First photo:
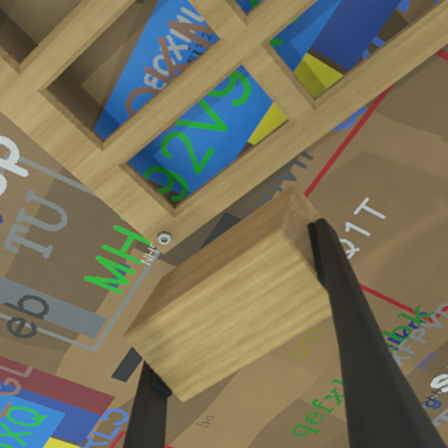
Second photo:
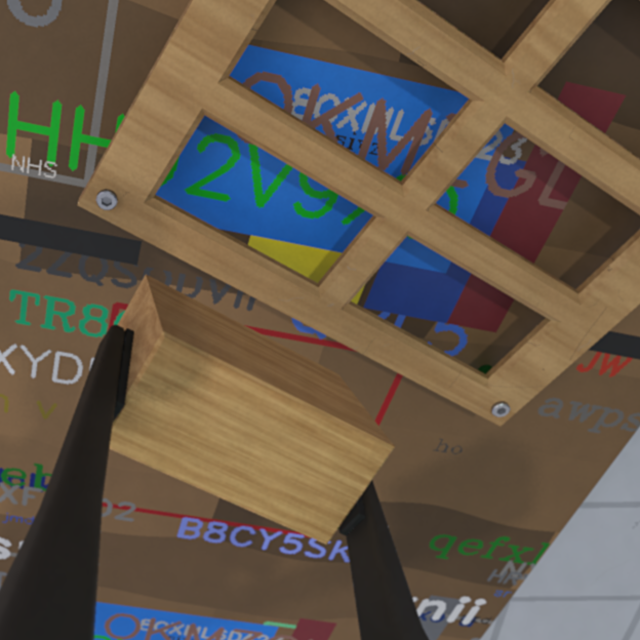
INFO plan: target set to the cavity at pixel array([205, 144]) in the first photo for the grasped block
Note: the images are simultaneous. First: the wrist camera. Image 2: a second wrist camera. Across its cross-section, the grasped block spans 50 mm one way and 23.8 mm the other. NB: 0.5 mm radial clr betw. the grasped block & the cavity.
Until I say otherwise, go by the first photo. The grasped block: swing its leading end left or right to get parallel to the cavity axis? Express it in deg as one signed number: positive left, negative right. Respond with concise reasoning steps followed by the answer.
Leading end at (250, 262)
30 mm back along its center line: (232, 308)
If it were straight, that would be at (259, 332)
The difference has a component of 24.3 px left
At about 3.95 px/mm, that's 24.3 / 3.95 = 6.2 mm
Its tail end leans asin(6.2 / 30) = 12° that way, so its leading end points right
Answer: 12

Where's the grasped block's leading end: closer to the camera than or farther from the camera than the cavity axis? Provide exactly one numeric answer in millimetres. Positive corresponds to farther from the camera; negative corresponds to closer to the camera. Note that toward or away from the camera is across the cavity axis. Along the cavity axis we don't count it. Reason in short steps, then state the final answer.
The first photo: leading end at (250, 262), cavity at (205, 144)
The second photo: leading end at (218, 370), cavity at (266, 210)
Let g be the gap along the axis, d the offset away from the first photo's camera, and s the offset to the right in the first photo
s ≈ 10.5 mm
In the first photo it looks 34.4 mm out along the axis: 0.44 g + 0.9 d - 0.05 s = 34.4
In the second photo it looks -14.4 mm across the axis (right is positive): -0.97 d + 0.25 s = -14.4
Solving: g = 43.5 mm, d = 17.6 mm
Answer: 17.6

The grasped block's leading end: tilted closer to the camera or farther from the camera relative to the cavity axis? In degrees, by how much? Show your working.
Leading end at (250, 262)
30 mm back along its center line: (232, 308)
If it were straight, that would be at (259, 332)
The difference has a component of 21.7 px closer to the camera
At about 2.93 px/mm, that's 21.7 / 2.93 = 7.4 mm
Its tail end leans asin(7.4 / 30) = 14° that way, so its leading end points farther from the camera
Answer: Farther, 14°
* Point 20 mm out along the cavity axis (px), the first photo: (207, 174)
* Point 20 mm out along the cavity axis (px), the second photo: (270, 252)
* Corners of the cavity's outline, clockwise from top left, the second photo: (204, 117), (377, 220), (319, 291), (152, 200)
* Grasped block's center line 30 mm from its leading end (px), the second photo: (243, 428)
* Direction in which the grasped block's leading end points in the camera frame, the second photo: [-0.13, -0.39, 0.91]
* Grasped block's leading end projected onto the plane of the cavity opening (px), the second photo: (216, 267)
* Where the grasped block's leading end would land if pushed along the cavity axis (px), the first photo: (241, 188)
